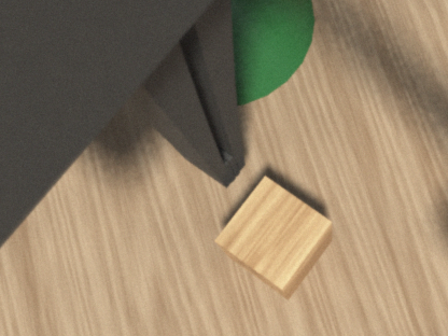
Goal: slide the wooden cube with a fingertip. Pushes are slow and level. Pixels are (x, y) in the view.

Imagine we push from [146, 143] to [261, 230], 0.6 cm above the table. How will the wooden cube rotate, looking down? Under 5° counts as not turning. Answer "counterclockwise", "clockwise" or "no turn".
no turn
